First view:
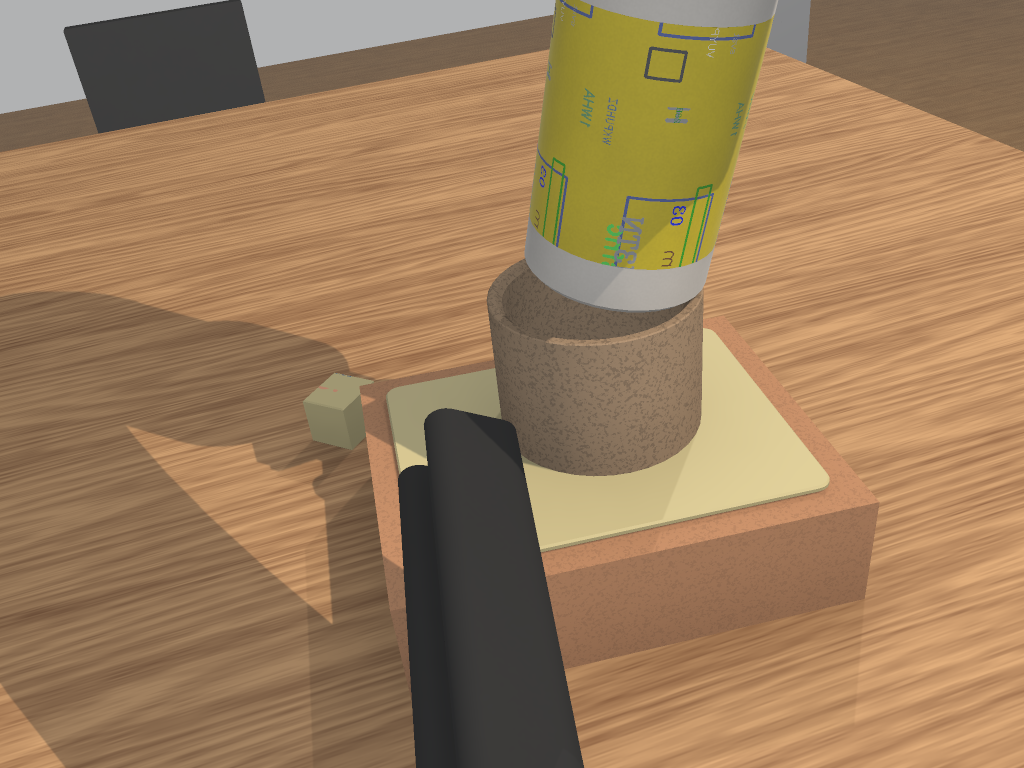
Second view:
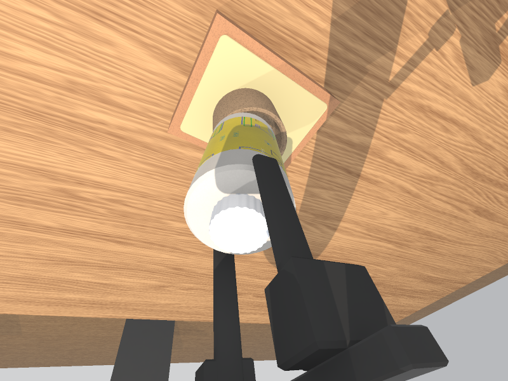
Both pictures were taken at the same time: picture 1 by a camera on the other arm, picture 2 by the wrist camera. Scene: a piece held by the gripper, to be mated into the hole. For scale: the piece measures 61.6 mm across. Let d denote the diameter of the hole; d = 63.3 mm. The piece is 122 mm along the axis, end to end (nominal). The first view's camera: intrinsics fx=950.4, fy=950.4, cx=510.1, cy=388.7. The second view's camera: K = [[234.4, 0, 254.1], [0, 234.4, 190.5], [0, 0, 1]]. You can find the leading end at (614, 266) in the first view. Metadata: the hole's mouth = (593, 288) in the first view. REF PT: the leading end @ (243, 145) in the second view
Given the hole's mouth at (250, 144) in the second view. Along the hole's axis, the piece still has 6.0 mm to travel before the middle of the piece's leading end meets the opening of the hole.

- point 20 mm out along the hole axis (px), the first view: (590, 234)
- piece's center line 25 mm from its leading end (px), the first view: (627, 199)
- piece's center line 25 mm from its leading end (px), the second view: (243, 155)
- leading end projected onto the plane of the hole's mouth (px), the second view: (242, 142)
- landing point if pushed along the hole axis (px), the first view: (614, 282)

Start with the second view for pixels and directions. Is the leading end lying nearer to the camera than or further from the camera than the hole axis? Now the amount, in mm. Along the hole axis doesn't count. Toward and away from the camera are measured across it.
nearer, 4.2 mm

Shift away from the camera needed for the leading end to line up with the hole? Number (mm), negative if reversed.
4.2

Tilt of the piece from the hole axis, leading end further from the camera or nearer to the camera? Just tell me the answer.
further

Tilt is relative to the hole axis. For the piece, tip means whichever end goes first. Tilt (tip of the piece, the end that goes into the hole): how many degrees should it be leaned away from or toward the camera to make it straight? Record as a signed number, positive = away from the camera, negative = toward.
-11°

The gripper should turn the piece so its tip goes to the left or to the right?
So the tip goes to the left.

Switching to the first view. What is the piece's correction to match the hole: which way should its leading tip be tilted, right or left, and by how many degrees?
Right, 12 degrees

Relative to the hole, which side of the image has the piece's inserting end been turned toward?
Left
